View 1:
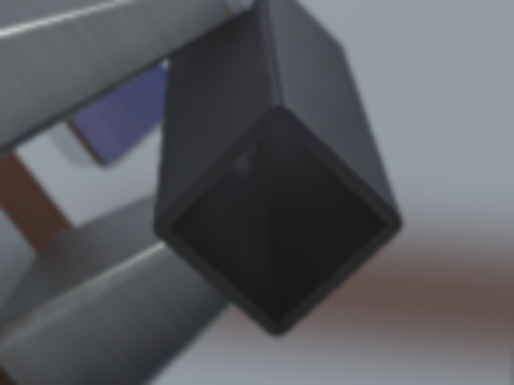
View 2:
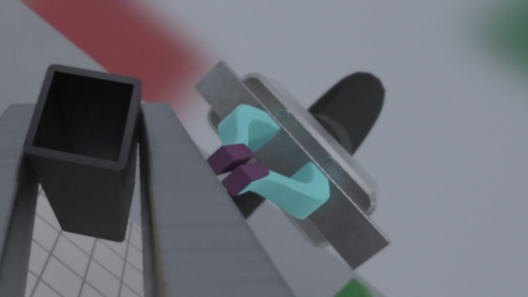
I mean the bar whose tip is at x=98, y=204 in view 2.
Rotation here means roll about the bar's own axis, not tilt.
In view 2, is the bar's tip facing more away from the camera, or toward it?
Away

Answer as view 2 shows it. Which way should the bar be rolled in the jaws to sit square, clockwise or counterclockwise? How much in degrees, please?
Counterclockwise, 11.5°
